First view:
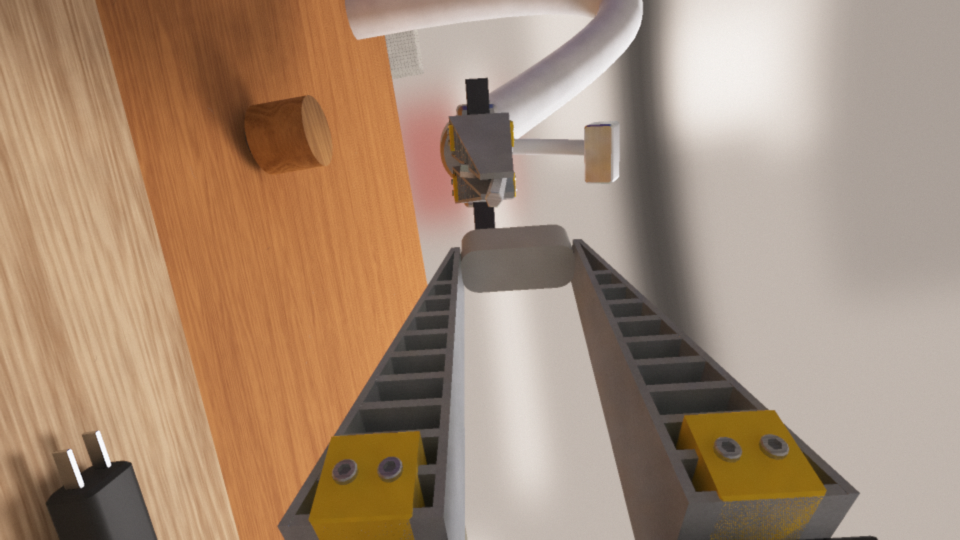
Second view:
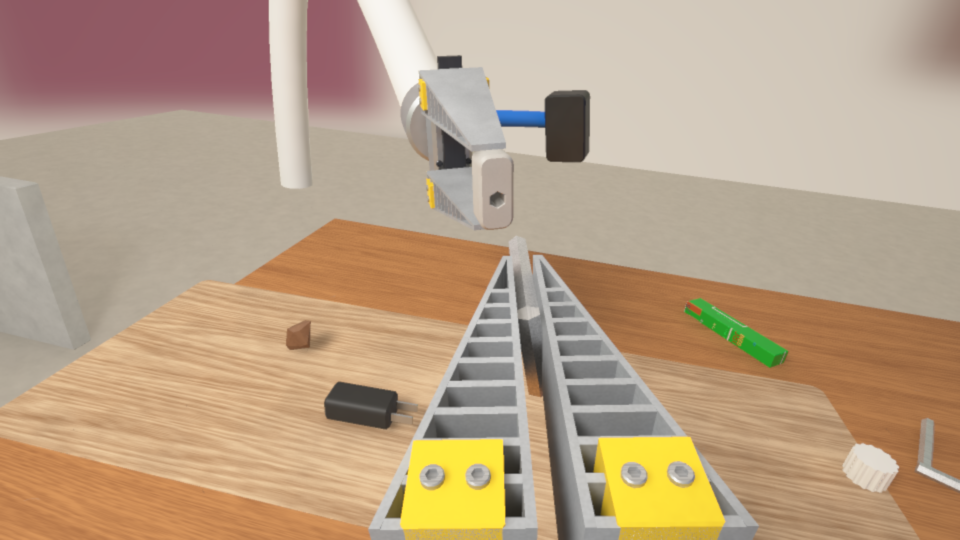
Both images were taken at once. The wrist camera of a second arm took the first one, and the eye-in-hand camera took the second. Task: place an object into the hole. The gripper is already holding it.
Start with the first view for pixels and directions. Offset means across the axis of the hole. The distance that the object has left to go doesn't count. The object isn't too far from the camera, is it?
Yes, it is.
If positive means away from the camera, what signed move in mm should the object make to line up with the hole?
-3.1 mm
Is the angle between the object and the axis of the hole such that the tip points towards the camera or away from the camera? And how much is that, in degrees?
Towards, 14°
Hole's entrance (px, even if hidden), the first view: (506, 245)
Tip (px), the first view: (493, 199)
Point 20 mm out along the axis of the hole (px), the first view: (503, 220)
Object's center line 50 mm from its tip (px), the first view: (499, 179)
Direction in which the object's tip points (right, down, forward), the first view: [-0.08, 0.35, -0.93]
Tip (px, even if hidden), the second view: (517, 244)
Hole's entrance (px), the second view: (497, 199)
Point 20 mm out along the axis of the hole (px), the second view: (508, 214)
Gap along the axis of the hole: 46.1 mm
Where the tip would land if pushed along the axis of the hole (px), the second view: (491, 206)
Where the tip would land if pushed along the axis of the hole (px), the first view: (499, 253)
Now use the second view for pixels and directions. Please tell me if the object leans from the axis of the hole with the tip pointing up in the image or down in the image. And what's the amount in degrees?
Down, 5°
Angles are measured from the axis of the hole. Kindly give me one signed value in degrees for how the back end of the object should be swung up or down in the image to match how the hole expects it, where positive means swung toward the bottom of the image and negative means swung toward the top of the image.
+5°
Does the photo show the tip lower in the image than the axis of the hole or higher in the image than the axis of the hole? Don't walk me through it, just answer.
Lower
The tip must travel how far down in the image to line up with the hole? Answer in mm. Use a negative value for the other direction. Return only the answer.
-3.0
